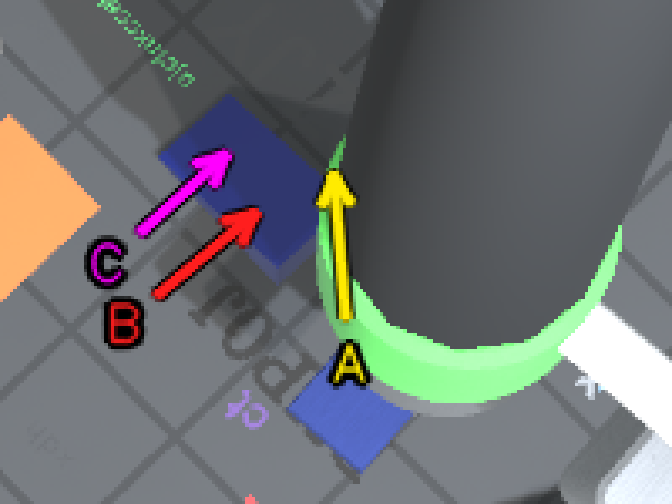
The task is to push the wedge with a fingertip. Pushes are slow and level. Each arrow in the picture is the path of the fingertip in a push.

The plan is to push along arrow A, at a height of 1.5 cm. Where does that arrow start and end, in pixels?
From (345, 316) to (333, 175)

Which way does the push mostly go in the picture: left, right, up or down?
up

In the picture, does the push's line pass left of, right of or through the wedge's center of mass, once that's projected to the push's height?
Right of it

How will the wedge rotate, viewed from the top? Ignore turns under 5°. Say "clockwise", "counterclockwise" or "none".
counterclockwise
